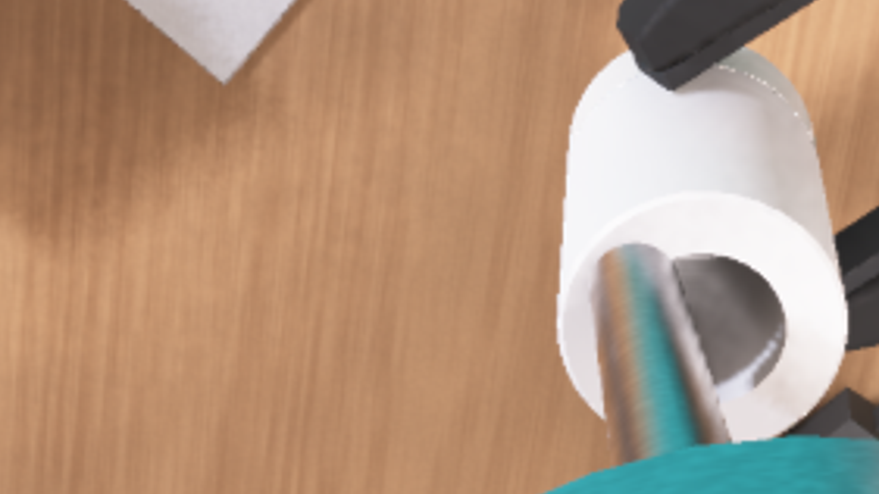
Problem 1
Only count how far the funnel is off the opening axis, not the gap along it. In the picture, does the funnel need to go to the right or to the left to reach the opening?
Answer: It needs to go to the right.

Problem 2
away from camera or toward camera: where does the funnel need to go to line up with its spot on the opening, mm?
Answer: away from camera, 4.5 mm

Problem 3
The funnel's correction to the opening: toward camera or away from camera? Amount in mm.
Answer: Away from camera, 4.5 mm.

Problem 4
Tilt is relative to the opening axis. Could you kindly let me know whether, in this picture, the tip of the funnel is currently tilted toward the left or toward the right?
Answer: The tip is tilted toward the left.

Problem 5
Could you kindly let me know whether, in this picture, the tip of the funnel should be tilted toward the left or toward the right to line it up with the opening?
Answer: The tip should be tilted toward the right.
